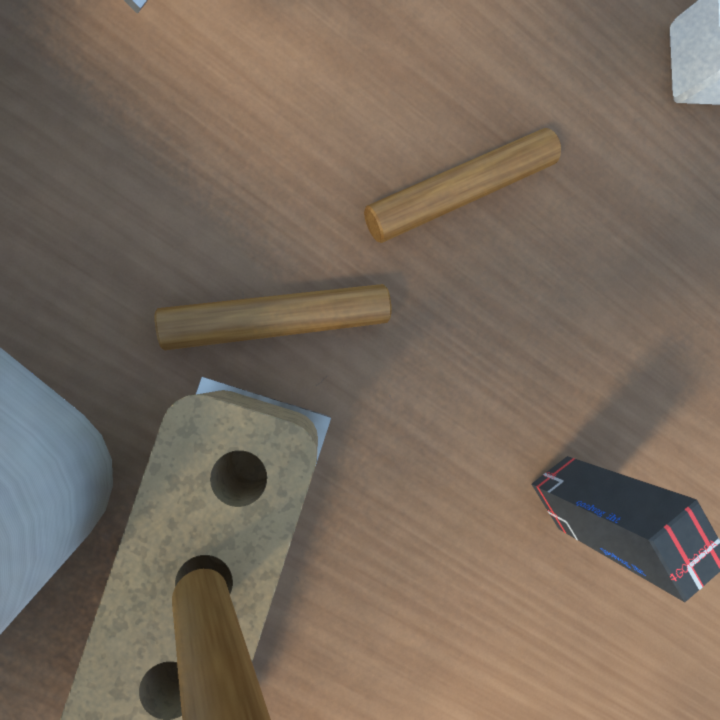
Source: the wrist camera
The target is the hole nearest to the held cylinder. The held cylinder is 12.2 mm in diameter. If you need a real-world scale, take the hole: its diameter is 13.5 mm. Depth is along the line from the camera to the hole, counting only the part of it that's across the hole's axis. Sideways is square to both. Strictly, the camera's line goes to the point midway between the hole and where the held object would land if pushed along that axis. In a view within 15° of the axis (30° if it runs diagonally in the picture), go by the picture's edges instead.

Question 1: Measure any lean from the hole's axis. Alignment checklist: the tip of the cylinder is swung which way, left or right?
left
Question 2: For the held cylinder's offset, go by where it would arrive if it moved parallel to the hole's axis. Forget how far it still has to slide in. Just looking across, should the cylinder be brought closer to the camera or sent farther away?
closer
